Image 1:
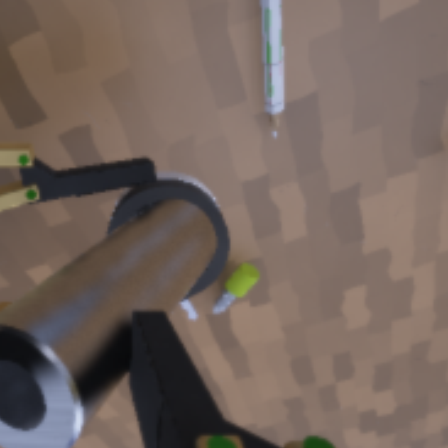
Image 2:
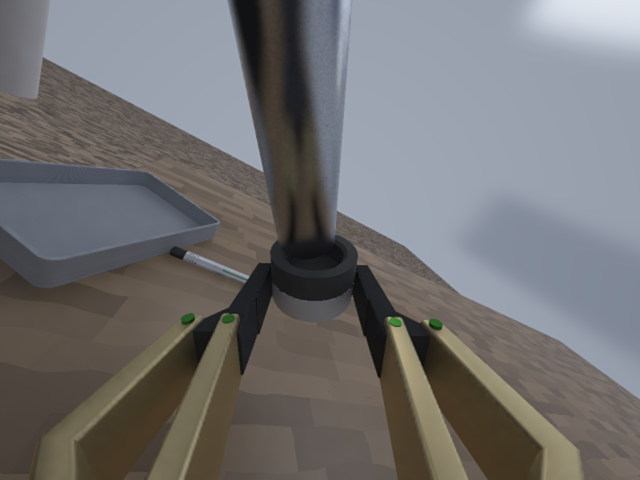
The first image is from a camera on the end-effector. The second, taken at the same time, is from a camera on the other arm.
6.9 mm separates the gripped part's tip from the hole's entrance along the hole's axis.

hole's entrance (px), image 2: [314, 250]
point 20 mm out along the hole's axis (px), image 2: [315, 218]

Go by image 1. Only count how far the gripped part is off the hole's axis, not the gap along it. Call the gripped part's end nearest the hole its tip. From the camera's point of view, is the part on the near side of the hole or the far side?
The near side.

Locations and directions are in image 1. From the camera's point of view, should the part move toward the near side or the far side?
Toward the far side.
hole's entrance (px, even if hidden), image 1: [166, 245]
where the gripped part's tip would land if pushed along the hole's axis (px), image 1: [173, 233]
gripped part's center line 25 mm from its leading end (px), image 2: [304, 203]
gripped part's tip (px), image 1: [174, 238]
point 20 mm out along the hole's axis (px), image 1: [167, 263]
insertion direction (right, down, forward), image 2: [-0.04, 0.89, 0.45]
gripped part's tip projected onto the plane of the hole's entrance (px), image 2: [306, 246]

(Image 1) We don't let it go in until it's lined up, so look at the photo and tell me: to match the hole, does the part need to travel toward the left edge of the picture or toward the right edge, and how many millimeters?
Toward the left edge, 3 mm

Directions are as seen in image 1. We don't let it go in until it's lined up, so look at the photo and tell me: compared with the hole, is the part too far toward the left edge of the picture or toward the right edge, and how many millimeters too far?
Toward the right edge, 3 mm
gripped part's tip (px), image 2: [306, 236]

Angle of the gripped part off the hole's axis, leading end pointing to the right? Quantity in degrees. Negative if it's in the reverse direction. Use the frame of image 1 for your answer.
+19

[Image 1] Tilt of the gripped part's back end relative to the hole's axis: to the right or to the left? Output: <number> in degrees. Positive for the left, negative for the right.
+19
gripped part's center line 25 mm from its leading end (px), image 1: [153, 259]
